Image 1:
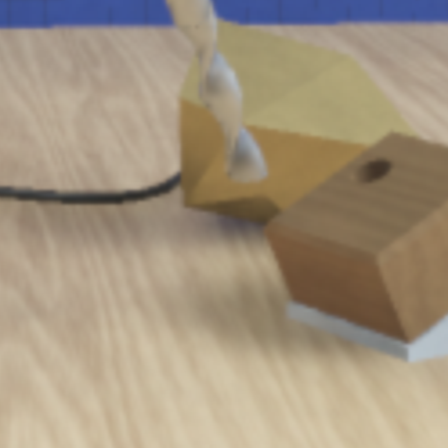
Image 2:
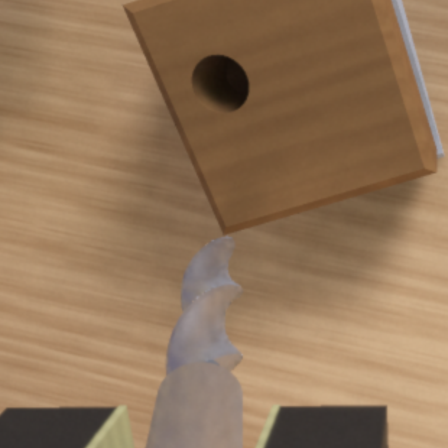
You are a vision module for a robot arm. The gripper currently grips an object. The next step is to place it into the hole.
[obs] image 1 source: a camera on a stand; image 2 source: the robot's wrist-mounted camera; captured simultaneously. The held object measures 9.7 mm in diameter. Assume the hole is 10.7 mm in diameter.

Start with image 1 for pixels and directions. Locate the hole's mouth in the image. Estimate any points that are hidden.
[371, 171]
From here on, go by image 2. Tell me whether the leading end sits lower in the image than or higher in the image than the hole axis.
Lower
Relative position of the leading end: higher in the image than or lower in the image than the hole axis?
Lower
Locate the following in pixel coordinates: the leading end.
[216, 257]
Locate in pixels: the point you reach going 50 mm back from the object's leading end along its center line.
[201, 390]
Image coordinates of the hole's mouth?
[220, 84]
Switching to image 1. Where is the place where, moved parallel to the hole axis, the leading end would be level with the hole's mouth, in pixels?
[269, 225]
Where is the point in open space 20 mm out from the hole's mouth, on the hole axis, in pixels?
[345, 104]
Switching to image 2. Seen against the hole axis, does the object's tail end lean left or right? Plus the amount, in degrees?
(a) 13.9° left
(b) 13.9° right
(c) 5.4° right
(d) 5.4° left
b
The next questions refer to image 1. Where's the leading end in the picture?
[248, 176]
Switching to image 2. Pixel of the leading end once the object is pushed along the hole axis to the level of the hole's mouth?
[237, 232]
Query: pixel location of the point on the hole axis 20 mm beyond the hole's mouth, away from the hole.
[186, 98]
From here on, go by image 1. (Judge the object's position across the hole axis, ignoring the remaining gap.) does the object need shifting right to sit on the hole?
yes
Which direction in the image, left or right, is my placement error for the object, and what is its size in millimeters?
Left, 28 mm
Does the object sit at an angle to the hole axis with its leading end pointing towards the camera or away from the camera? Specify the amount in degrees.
Away, 13.5°
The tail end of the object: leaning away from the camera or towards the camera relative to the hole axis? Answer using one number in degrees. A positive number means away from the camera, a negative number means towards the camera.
-13.5
